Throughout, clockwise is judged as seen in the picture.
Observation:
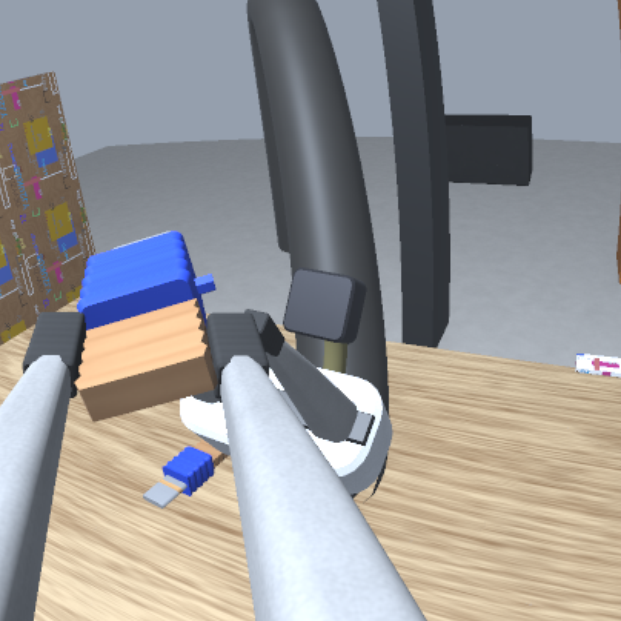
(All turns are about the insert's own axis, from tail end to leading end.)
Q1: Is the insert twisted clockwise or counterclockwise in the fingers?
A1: counterclockwise
